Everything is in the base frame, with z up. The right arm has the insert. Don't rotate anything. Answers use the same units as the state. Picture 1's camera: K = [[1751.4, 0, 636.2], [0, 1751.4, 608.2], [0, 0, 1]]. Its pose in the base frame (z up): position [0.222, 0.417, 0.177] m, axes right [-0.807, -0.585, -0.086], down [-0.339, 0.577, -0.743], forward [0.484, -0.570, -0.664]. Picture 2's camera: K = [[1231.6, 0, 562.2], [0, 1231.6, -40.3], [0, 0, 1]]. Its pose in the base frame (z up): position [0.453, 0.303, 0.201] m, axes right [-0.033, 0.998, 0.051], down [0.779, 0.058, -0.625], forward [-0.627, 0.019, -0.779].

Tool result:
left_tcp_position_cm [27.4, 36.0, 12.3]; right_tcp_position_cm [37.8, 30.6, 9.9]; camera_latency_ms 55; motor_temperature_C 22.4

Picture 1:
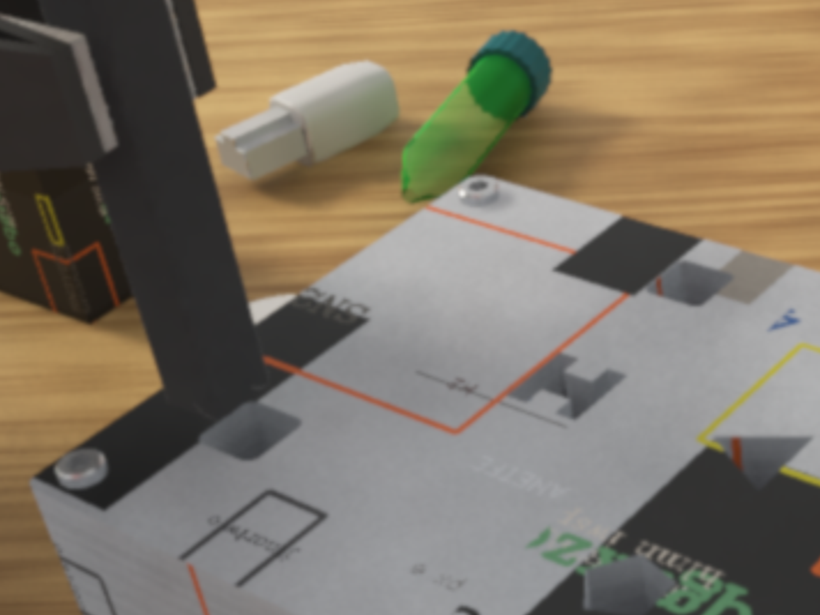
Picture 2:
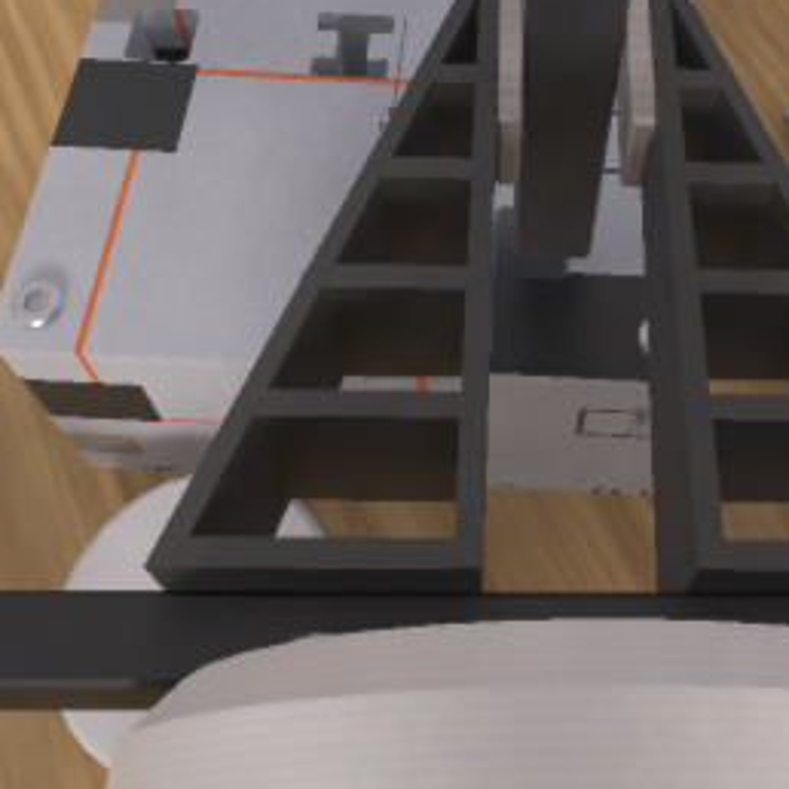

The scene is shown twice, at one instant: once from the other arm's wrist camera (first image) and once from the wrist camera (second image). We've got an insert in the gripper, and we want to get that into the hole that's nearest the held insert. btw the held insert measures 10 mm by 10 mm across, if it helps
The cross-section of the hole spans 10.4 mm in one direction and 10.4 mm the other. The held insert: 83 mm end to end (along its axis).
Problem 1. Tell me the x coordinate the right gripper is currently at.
37.8 cm
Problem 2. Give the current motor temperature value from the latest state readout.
22.4 C
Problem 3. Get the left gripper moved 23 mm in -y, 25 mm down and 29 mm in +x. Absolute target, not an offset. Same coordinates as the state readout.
[30.3, 33.7, 9.8]
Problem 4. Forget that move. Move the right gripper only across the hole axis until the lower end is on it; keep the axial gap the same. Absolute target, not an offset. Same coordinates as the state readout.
[37.7, 30.4, 9.9]
